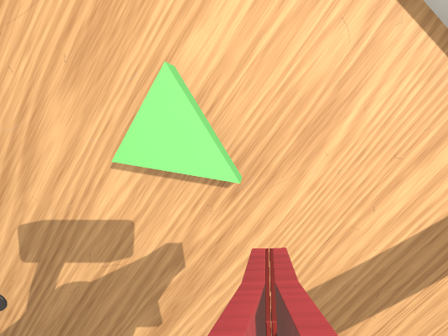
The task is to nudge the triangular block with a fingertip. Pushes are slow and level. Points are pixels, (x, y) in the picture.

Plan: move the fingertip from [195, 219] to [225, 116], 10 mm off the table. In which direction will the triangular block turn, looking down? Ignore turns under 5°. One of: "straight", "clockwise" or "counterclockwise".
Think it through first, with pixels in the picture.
In the picture, it goes mostly up.
The center of mass is at [177, 137].
The push's line passes right of the center of mass.
Pushing up, right of the center of mass, turns it counterclockwise.
Answer: counterclockwise
